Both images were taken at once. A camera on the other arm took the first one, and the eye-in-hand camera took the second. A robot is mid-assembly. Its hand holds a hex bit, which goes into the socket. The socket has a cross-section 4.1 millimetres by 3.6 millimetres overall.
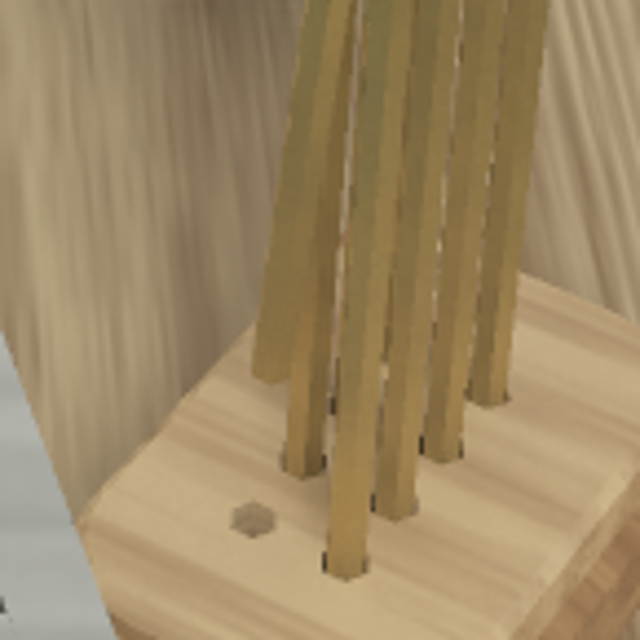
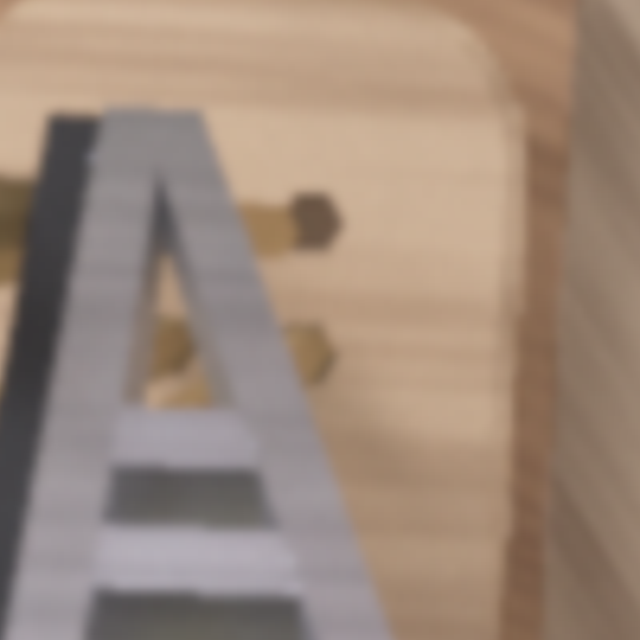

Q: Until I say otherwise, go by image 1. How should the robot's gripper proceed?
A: Tilt the hex bit's back end 3° to the left and 5° away from the viewer, pivoting on its tip. Shift the hex bit 0.6 mm to the left. Then slide it straight in.
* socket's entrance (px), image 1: (253, 520)
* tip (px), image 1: (270, 371)
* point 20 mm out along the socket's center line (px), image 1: (265, 330)
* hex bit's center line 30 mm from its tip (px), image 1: (313, 88)
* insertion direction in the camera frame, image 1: [-0.02, 0.83, 0.56]
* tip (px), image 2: (268, 232)
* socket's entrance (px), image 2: (311, 222)
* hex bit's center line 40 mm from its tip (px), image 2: (67, 218)
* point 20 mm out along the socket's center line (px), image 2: (271, 234)
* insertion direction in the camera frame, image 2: [0.04, -0.01, 1.00]
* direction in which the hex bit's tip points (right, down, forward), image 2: [0.13, 0.04, 0.99]
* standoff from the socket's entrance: 16.1 mm
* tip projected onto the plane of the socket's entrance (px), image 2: (301, 223)
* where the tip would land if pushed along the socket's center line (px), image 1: (260, 522)
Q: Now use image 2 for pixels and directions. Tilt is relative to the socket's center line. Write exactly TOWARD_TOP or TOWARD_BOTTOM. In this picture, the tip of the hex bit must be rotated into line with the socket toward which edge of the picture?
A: TOWARD_TOP
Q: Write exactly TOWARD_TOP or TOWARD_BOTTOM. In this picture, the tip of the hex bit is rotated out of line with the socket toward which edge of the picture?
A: TOWARD_BOTTOM
